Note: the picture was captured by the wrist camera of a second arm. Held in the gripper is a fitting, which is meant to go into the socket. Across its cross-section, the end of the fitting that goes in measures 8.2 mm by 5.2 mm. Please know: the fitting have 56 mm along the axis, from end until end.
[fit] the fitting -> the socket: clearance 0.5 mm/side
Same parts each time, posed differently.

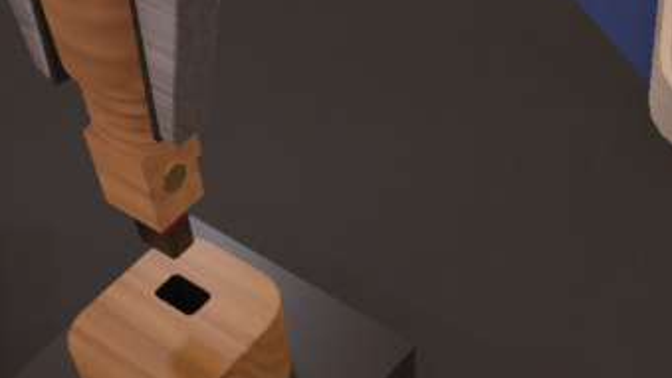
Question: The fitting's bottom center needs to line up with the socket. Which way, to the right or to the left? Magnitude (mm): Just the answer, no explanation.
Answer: 0.0 mm
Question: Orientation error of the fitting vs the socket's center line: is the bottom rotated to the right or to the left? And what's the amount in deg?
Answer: 0°
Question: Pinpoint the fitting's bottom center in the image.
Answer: x=167, y=240

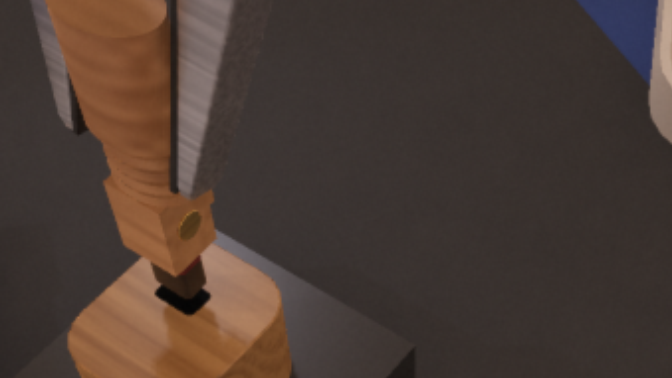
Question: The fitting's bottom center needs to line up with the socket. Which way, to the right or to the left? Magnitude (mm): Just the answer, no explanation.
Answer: 0.4 mm left
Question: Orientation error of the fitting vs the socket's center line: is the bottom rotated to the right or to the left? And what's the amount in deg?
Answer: 0°
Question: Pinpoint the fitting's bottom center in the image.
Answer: x=181, y=281

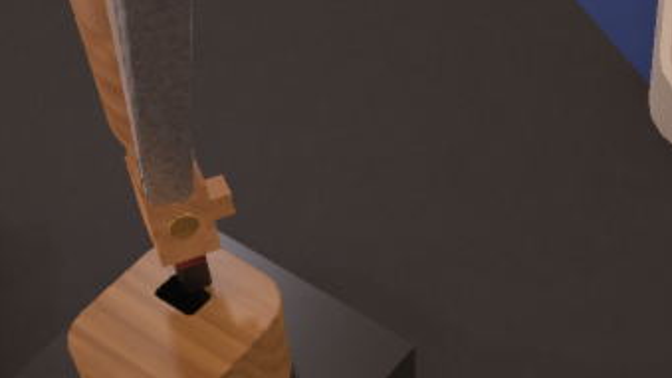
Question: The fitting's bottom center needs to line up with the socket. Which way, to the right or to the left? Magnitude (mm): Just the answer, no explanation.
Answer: 2.6 mm left
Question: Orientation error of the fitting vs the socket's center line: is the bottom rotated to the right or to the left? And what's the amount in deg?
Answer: 0°
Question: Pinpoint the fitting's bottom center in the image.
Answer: x=192, y=273

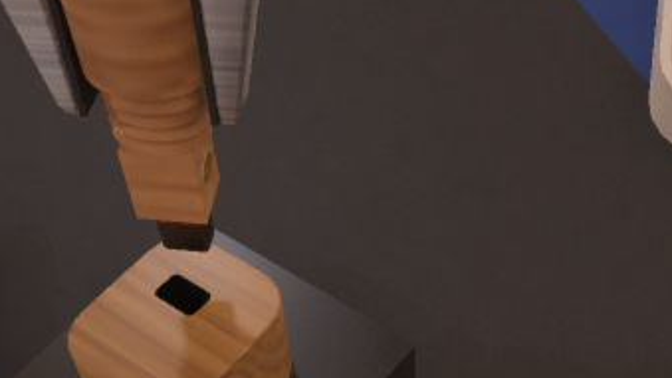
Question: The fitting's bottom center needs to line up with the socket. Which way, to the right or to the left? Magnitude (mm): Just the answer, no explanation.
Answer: 3.5 mm left
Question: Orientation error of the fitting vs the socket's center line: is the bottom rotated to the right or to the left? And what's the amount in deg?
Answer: 0°
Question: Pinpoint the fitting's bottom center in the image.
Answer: x=189, y=239

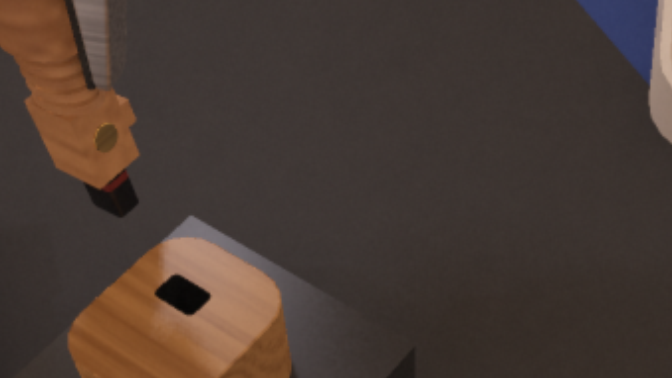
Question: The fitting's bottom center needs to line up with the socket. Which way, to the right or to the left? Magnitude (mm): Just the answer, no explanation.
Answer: 6.5 mm right
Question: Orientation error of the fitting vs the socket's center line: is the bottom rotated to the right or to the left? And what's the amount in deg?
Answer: 5° right
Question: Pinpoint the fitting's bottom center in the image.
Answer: x=116, y=203
